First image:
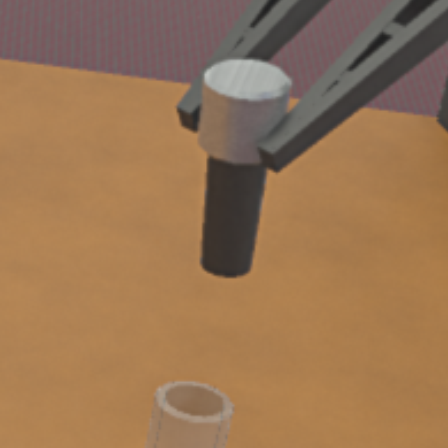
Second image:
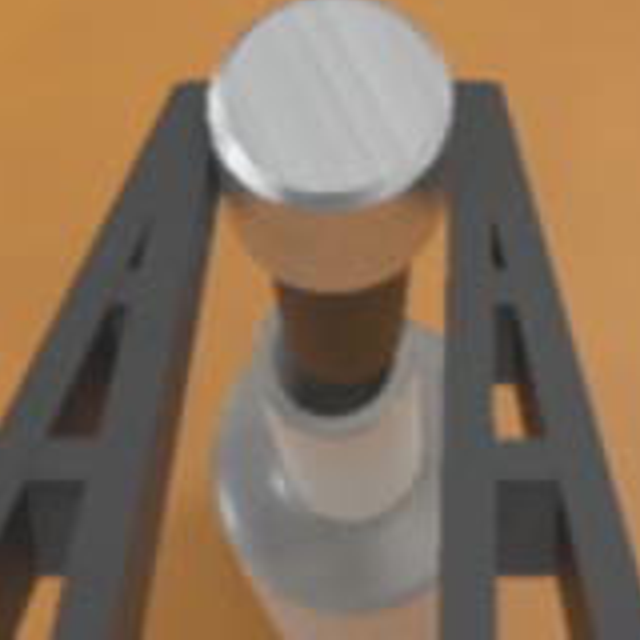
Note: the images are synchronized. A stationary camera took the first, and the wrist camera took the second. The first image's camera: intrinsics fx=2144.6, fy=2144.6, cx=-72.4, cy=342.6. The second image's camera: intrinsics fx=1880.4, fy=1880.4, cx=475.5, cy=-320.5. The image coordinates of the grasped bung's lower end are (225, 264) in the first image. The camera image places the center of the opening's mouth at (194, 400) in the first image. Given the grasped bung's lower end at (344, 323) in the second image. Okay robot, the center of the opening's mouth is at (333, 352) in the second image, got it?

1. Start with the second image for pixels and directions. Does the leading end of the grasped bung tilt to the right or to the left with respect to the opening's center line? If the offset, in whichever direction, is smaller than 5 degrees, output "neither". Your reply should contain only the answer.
neither

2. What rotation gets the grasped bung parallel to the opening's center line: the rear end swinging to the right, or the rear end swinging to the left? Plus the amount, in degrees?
1 degree left

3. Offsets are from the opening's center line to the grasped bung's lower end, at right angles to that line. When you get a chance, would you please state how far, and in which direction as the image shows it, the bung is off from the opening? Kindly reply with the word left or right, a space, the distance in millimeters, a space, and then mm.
right 2.8 mm

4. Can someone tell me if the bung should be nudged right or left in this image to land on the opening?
It should be nudged left.

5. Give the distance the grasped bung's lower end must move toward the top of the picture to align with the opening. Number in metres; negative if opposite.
0.0054

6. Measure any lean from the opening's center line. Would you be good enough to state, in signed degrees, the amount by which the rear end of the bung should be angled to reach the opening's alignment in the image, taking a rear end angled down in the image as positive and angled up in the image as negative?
+6°

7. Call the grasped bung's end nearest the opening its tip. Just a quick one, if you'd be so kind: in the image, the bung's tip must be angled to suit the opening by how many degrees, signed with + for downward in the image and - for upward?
-6°
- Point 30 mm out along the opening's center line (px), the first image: (219, 279)
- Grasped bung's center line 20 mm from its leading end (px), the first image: (235, 181)
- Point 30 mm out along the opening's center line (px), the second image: (316, 266)
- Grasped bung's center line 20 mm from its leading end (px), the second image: (338, 231)
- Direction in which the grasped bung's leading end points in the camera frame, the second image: [-0.03, 0.64, 0.77]
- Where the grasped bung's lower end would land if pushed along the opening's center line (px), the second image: (358, 406)
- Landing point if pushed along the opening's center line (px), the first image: (200, 387)

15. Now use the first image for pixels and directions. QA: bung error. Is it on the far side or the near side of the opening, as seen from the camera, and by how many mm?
Far side, 6.0 mm

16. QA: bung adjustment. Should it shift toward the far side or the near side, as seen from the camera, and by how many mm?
Near side, 6.0 mm

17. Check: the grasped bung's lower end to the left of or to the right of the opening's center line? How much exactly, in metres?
0.0006 m right
